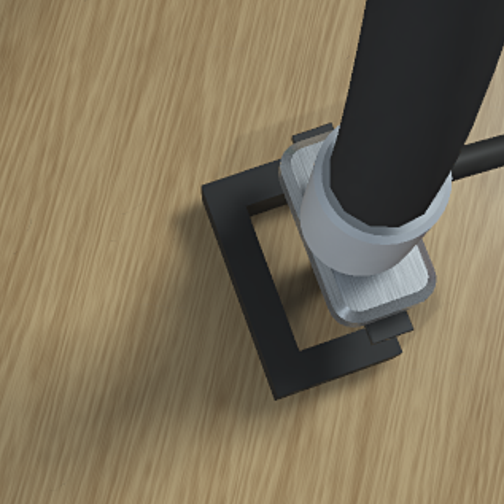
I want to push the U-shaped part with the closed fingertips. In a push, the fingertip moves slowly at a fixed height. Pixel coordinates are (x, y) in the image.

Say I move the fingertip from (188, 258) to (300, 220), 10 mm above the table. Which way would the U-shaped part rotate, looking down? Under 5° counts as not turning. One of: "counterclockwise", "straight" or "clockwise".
clockwise
